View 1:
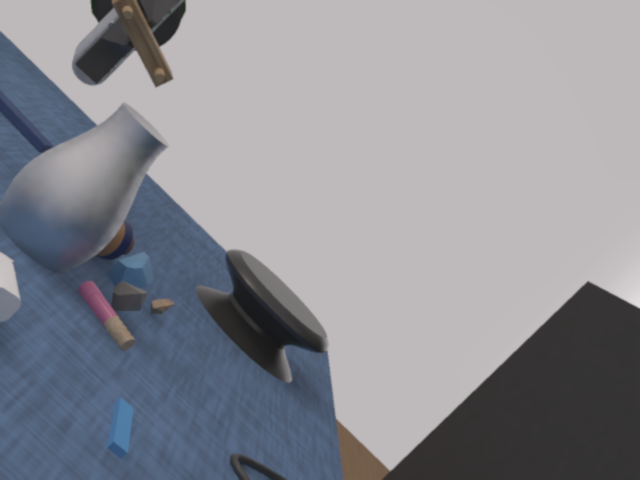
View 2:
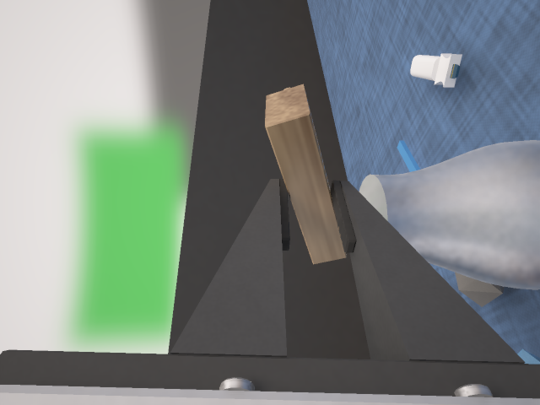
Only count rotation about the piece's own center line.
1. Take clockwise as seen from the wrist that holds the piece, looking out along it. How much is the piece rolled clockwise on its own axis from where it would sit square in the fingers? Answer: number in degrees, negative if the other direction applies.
-19
